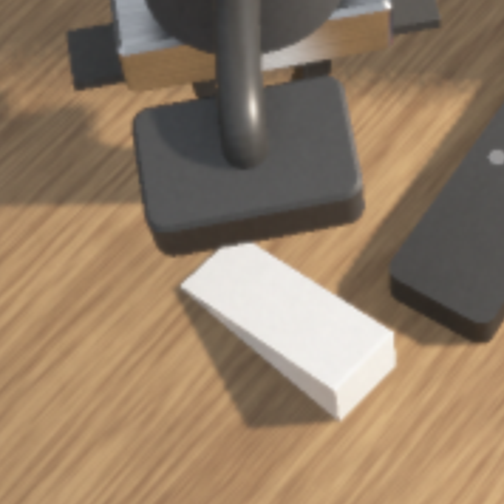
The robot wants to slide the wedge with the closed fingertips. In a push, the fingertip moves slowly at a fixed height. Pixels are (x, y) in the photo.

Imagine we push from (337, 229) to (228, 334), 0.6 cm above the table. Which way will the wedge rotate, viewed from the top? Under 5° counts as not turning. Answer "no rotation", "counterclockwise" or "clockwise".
counterclockwise
